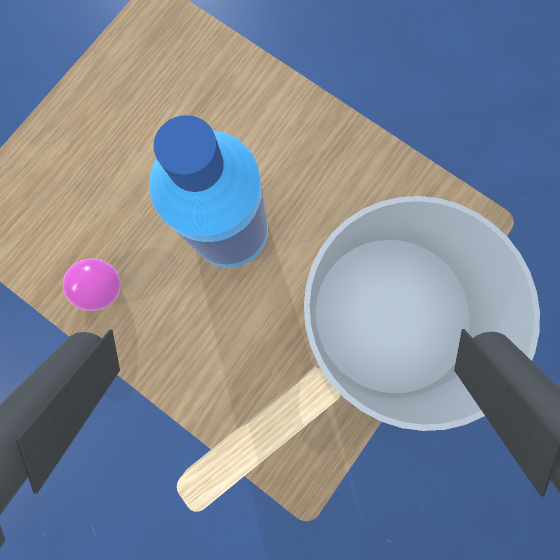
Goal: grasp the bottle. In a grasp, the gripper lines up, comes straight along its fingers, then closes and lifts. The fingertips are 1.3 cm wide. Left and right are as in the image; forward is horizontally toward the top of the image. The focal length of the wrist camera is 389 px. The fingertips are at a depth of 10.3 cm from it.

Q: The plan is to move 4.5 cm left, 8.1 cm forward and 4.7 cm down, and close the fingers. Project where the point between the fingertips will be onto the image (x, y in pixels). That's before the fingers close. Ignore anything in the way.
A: (176, 147)

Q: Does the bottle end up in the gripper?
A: No.

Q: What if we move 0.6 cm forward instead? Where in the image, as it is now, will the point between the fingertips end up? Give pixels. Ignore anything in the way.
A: (285, 327)

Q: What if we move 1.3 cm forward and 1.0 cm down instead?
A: (286, 303)

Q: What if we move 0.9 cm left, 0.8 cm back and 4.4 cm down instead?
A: (261, 367)

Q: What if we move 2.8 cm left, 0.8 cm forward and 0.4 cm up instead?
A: (176, 317)
